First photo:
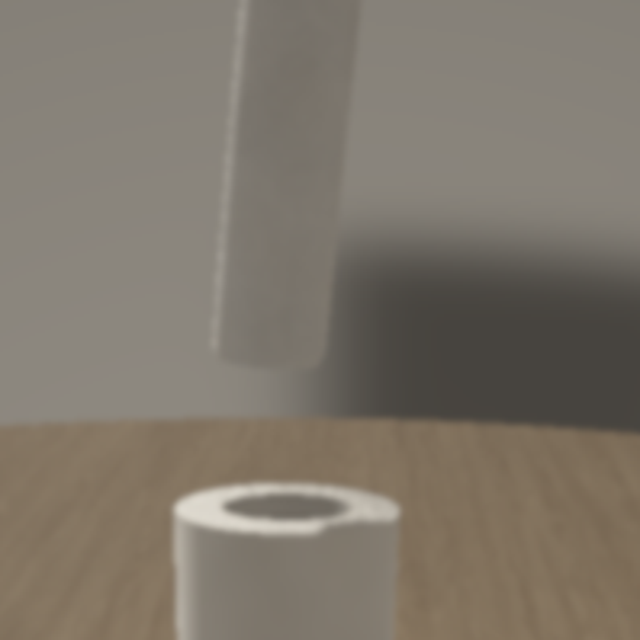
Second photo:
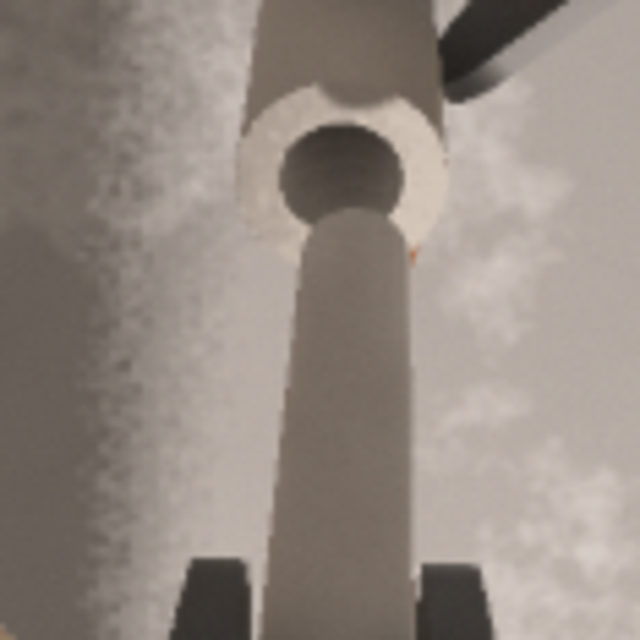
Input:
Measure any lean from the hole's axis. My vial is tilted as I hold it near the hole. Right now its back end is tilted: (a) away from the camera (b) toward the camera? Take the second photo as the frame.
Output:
b
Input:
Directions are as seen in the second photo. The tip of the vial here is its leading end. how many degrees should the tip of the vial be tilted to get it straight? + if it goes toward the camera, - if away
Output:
+5°
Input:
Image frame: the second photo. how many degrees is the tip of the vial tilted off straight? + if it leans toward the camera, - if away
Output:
-5°
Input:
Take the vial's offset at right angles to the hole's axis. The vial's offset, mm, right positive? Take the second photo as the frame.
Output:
1 mm
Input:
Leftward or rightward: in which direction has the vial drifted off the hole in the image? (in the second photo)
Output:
Rightward
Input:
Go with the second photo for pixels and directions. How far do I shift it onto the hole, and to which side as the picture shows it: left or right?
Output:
1 mm to the left
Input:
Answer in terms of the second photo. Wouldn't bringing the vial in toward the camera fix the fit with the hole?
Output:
Yes
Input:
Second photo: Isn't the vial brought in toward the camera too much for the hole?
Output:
No
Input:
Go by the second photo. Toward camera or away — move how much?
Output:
1 mm toward the camera.
